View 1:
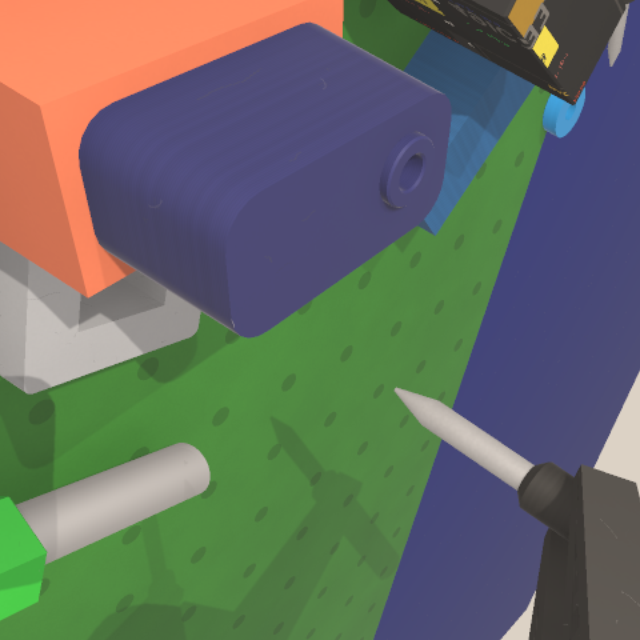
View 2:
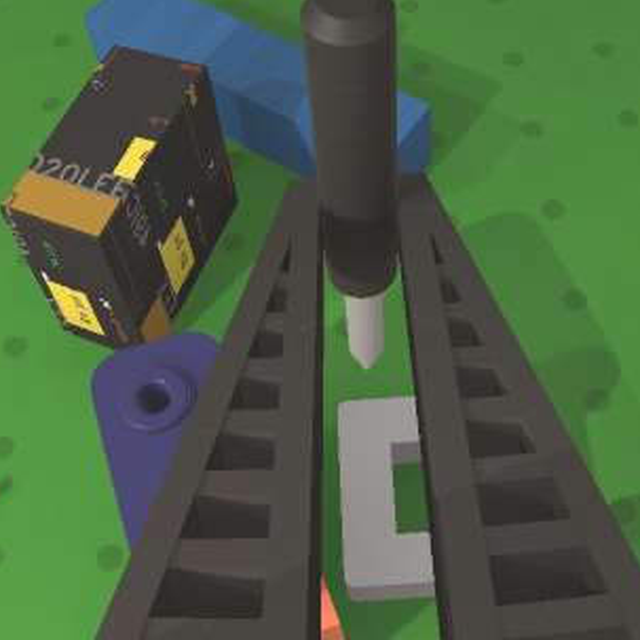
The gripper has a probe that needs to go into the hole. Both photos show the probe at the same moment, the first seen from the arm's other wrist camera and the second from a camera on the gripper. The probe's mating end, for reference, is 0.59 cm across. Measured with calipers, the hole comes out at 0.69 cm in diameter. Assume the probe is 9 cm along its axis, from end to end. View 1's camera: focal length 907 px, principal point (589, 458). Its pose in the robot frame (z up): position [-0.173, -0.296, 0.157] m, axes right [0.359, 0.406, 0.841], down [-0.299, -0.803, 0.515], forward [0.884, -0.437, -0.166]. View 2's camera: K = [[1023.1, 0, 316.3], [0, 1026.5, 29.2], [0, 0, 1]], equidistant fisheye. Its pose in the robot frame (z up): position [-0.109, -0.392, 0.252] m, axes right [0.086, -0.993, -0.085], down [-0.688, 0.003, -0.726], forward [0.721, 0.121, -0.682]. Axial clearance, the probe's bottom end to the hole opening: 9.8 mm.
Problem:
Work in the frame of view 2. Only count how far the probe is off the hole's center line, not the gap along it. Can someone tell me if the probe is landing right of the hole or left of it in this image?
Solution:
It's landing right of it.

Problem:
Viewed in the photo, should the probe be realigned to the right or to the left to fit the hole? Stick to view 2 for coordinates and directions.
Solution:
Left

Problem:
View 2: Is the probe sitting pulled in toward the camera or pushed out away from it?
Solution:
Pulled in toward the camera, 11.7 mm.

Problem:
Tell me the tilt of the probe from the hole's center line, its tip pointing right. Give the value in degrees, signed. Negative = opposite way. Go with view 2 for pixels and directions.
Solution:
-1

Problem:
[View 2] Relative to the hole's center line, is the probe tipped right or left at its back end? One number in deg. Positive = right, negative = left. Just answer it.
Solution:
1

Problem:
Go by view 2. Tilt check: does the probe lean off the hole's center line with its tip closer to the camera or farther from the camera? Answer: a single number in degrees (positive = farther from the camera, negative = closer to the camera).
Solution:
2

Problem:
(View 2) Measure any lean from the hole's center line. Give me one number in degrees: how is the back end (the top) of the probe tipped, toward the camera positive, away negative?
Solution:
+2°

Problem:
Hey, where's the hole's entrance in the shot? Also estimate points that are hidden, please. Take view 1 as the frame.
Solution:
(412, 173)

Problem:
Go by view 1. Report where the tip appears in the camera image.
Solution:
(395, 389)

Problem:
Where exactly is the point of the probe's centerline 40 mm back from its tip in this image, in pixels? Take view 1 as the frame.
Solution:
(559, 500)

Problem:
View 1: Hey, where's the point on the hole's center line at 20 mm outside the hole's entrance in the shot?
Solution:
(505, 226)

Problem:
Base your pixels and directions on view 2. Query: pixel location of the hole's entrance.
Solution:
(153, 396)

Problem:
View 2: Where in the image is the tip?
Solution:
(367, 367)

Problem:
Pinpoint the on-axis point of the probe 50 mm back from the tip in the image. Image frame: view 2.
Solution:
(359, 209)

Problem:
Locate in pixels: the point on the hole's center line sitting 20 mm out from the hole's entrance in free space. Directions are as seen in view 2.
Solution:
(129, 346)

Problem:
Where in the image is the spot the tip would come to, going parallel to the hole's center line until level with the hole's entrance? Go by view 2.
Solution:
(369, 391)

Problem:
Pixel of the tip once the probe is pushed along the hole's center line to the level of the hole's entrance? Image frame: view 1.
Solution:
(356, 364)

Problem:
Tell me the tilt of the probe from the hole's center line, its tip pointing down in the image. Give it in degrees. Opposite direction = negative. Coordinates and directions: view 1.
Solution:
-2

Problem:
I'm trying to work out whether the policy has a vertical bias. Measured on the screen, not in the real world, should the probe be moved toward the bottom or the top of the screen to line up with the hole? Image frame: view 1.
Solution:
Top

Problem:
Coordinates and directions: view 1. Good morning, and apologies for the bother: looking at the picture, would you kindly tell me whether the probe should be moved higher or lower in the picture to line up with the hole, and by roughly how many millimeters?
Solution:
Higher, by 36.3 mm
